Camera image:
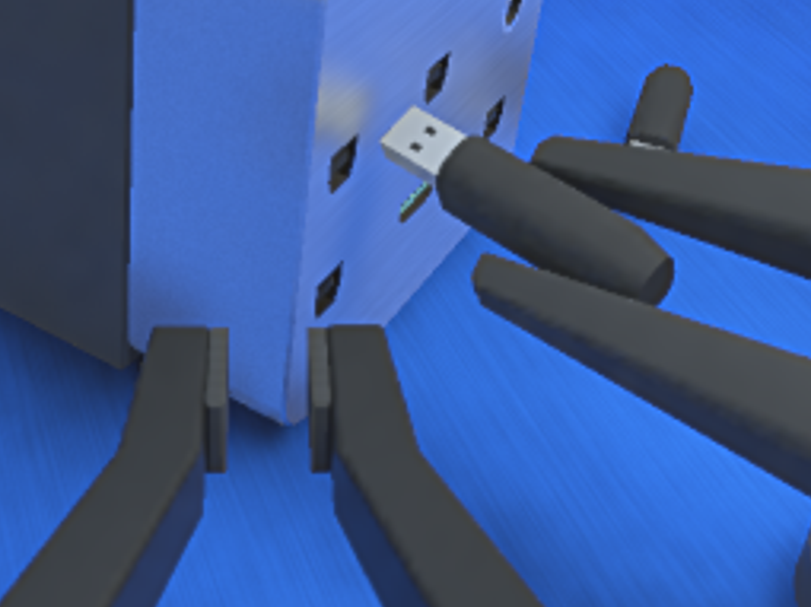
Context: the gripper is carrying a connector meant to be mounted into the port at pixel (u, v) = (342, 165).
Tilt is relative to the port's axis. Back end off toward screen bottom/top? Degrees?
Toward screen bottom, 8°

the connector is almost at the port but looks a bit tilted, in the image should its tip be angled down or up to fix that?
its tip should be angled down.

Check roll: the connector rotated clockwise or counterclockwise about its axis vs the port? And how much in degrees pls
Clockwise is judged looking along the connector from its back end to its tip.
Can't tell exactly from this view: somewhere between 2 deg counterclockwise and 31 deg counterclockwise. A closer look or another angle would help.

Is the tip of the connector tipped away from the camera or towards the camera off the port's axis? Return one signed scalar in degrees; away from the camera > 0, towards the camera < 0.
11

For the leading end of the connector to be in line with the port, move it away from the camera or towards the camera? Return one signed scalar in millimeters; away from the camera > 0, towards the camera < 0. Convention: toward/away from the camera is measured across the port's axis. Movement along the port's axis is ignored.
-9.8

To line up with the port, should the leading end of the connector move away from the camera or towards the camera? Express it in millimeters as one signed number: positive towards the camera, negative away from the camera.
9.8

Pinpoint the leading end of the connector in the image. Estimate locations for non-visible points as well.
(399, 136)

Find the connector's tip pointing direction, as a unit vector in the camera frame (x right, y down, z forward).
[-0.69, -0.42, 0.59]

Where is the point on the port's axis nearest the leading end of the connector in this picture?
(361, 173)

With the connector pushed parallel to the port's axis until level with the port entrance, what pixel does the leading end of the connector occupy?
(381, 129)

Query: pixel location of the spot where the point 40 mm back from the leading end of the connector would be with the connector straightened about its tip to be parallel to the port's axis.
(647, 232)
